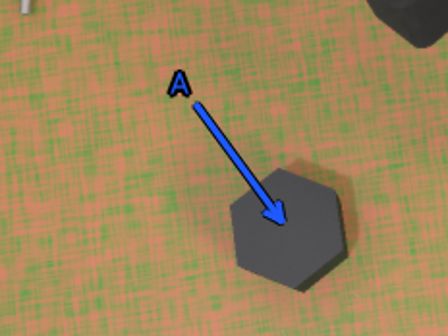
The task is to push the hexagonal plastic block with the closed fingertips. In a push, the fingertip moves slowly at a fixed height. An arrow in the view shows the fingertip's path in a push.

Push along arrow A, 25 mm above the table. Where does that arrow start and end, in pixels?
From (196, 105) to (281, 220)

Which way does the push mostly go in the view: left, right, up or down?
down

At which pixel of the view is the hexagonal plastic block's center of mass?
(291, 232)

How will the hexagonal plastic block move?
It slides along with almost no turn.
